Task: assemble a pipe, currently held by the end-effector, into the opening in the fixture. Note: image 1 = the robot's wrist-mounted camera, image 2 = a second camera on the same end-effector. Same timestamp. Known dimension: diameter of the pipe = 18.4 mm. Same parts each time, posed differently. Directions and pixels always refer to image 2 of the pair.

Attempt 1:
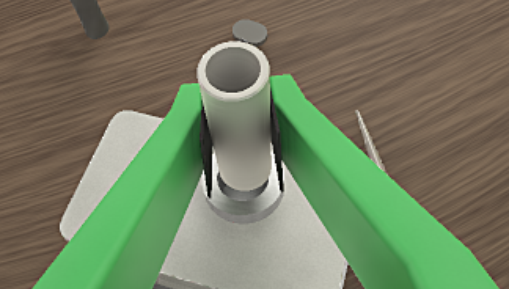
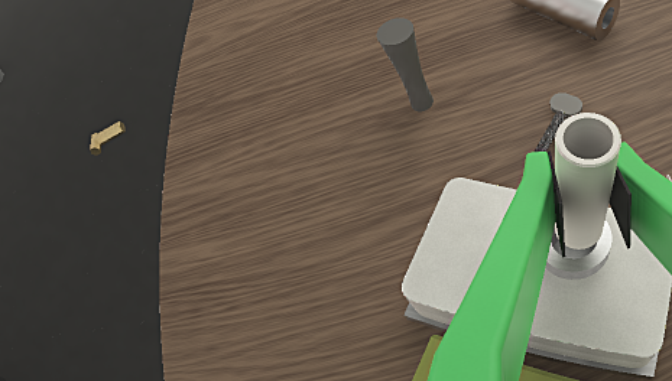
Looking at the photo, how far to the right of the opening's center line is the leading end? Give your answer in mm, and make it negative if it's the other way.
+1.6

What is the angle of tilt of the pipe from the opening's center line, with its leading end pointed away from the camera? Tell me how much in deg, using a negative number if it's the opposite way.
+4

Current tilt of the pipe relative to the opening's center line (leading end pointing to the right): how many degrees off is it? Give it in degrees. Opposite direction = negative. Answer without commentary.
-1

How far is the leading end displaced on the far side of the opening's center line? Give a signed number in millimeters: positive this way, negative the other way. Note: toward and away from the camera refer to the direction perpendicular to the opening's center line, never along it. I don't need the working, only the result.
-0.9

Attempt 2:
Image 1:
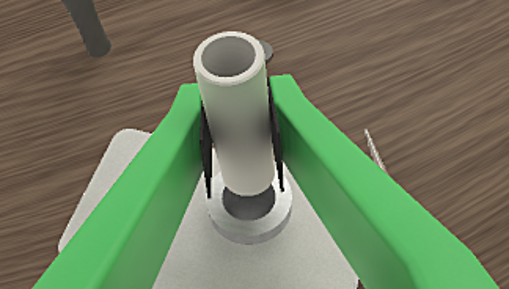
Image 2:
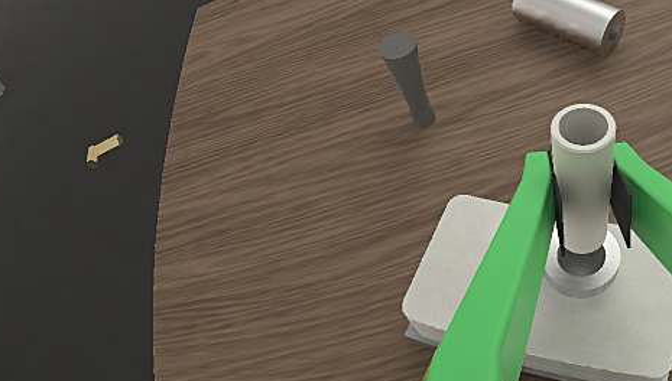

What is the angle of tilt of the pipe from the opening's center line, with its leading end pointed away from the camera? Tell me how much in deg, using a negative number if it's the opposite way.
+1

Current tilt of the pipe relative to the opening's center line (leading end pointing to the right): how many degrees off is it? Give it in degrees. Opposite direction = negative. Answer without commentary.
+2

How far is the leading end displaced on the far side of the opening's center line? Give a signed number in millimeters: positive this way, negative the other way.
+4.7

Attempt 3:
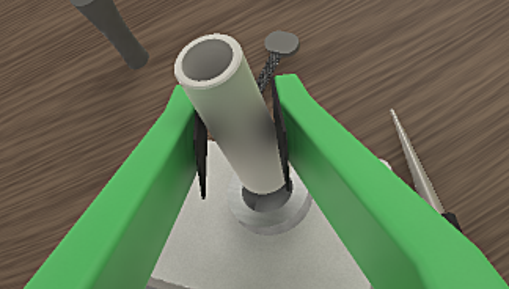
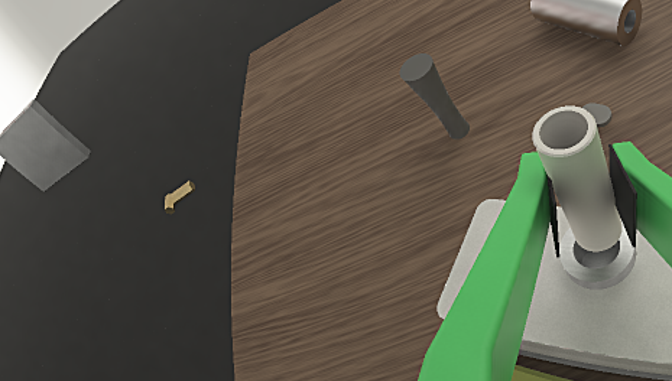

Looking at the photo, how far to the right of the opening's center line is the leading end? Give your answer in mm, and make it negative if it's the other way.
+2.8

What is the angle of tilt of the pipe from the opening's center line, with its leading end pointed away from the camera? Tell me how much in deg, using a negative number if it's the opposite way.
+1

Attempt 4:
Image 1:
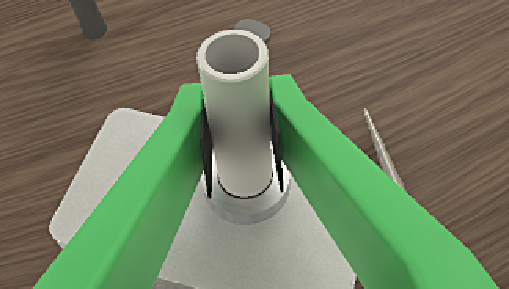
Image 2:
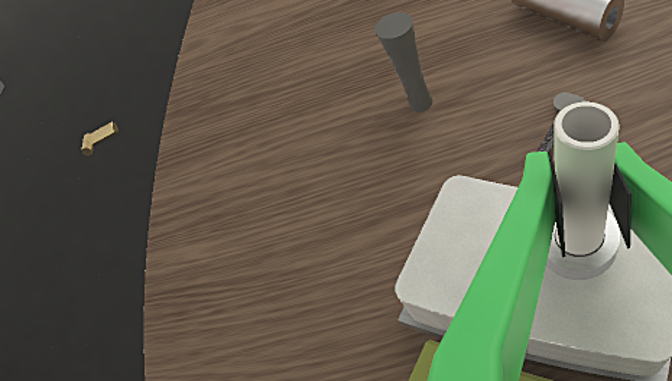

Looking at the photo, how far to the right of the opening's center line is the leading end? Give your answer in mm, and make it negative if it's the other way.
0.0

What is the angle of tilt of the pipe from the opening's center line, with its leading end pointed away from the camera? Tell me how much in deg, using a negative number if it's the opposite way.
0

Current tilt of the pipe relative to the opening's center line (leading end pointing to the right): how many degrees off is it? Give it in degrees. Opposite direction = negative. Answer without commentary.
0

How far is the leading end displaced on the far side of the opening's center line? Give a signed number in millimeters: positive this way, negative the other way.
+0.3
